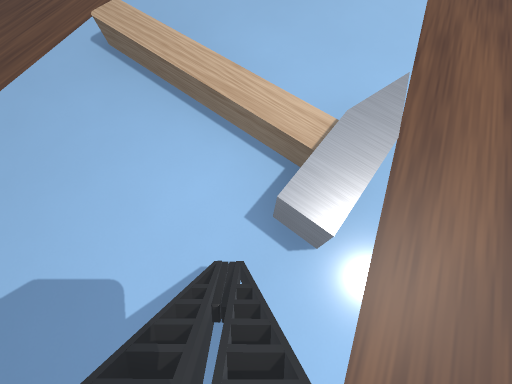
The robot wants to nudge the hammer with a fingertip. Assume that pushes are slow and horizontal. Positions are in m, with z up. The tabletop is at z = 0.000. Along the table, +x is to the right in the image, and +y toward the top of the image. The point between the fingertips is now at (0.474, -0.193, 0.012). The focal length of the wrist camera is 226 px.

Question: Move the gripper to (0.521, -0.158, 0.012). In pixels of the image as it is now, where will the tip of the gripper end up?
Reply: (339, 183)

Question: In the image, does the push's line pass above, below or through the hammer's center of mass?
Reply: Below it

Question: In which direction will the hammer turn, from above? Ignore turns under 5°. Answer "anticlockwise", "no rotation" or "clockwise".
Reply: anticlockwise
